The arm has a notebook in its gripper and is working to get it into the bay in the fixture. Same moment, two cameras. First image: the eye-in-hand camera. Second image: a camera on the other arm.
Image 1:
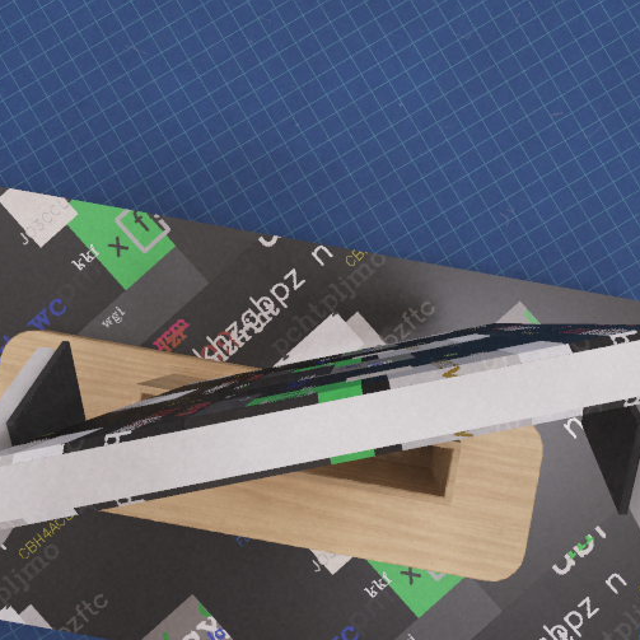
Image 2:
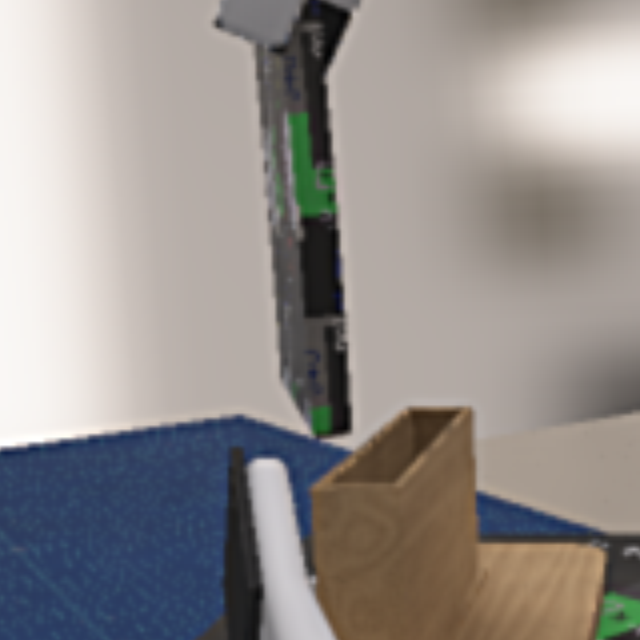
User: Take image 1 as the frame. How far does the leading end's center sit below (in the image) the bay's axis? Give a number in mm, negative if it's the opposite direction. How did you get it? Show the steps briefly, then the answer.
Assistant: Leading end at [345, 368], bay at [292, 445]
Gap along the axis ≈ 5.7 mm
Pushed straight in, it lands at [345, 367]
Its miss has a component of 78.0 px up in the image
Scale that way ≈ 3.89 px/mm
Offset = 78.0 / 3.89 = 20.1 mm
So: -20.1

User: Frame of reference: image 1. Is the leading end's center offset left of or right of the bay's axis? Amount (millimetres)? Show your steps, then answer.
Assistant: Leading end at [345, 368], bay at [292, 445]
Gap along the axis ≈ 5.7 mm
Pushed straight in, it lands at [345, 367]
Its miss has a component of 52.8 px right
Scale that way ≈ 3.88 px/mm
Offset = 52.8 / 3.88 = 13.6 mm
So: 13.6 mm right

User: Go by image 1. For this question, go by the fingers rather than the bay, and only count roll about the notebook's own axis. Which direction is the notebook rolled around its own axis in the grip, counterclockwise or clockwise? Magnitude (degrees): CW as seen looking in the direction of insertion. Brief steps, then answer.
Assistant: Across its leading end, its midline runs from [196, 397] to [493, 339]
Square in the fingers, that would run from [193, 367] to [496, 369]
So it's rolled about 11° counterclockwise
So: 11° counterclockwise

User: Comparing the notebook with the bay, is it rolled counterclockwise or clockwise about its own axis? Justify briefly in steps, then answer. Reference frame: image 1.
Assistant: Across its leading end, its midline runs from [196, 397] to [493, 339]
Matched to the bay, that would run from [196, 341] to [494, 395]
So it's rolled about 21° counterclockwise
So: counterclockwise

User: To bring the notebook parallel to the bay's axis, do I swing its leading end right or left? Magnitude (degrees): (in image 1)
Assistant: 0°

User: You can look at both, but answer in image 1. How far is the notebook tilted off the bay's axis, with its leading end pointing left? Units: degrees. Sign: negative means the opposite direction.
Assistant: 0
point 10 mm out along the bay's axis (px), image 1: [289, 451]
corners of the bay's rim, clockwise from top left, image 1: [141, 393], [452, 449], [444, 497], [133, 440]
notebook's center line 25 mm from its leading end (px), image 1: [342, 375]
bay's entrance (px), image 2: [403, 441]
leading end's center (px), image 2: [312, 408]
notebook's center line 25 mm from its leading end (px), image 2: [304, 294]
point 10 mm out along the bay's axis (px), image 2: [400, 393]
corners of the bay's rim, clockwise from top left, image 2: [324, 485], [412, 408], [463, 407], [391, 485]
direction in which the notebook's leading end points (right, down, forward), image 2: [0.09, 0.99, 0.14]
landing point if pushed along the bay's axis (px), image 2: [314, 434]

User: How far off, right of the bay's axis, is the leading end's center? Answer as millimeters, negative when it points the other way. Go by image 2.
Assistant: -19.1
